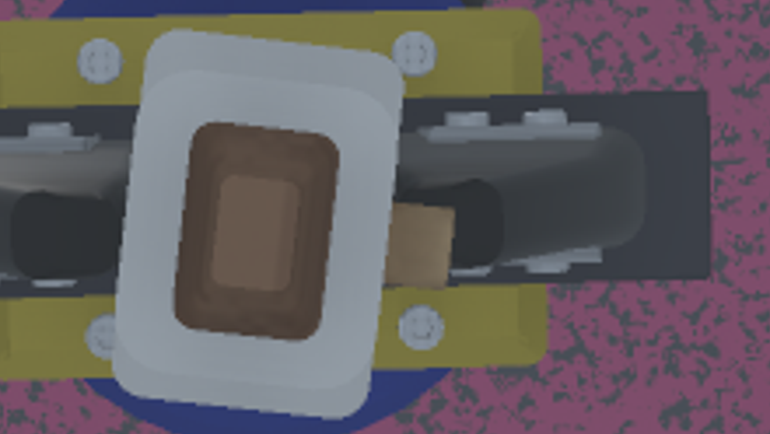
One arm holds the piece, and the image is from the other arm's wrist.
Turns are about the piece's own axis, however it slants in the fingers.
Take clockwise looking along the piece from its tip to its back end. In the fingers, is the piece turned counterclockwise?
no

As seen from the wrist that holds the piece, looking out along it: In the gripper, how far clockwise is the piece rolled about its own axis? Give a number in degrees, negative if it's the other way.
-8

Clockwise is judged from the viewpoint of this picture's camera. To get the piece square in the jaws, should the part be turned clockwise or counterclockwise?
counterclockwise

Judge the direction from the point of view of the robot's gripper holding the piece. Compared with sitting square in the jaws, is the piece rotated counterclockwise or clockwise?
counterclockwise
